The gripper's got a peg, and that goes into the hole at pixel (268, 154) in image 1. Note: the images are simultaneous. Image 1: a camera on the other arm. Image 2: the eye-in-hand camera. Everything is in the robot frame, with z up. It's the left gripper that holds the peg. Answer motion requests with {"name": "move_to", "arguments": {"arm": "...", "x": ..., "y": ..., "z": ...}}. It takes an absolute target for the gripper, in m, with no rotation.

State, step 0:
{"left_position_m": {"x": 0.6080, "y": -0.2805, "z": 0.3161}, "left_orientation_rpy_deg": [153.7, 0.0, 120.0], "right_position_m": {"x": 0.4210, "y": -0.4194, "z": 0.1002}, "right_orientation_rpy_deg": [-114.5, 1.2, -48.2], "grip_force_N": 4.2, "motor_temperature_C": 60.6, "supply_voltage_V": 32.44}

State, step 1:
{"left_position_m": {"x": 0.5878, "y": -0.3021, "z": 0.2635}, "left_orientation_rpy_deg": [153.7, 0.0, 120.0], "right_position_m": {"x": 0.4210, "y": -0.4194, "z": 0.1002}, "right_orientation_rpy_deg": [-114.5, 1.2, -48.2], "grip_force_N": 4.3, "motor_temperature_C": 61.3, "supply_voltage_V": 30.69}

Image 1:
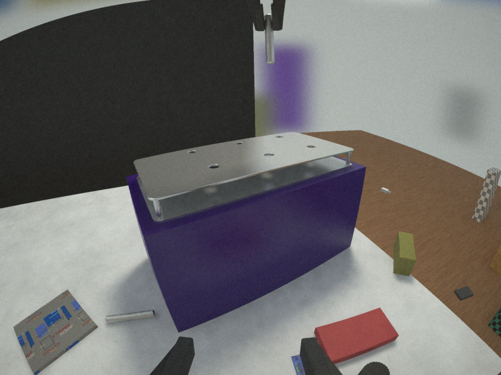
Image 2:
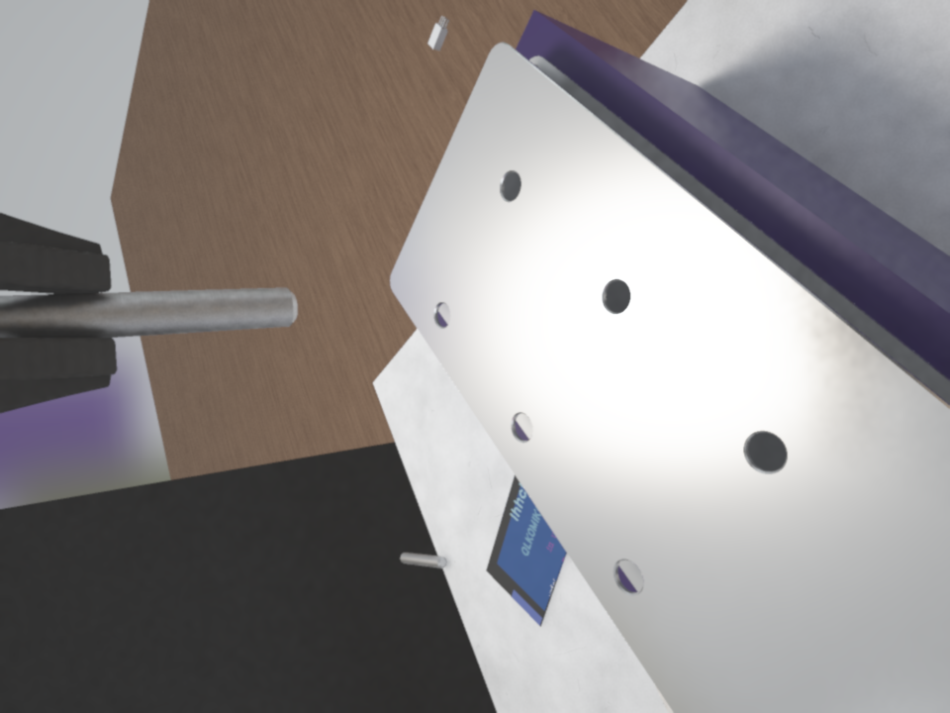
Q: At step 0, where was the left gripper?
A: {"x": 0.6080, "y": -0.2805, "z": 0.3161}
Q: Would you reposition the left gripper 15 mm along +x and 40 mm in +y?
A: {"name": "move_to", "arguments": {"arm": "left", "x": 0.6028, "y": -0.2621, "z": 0.2635}}
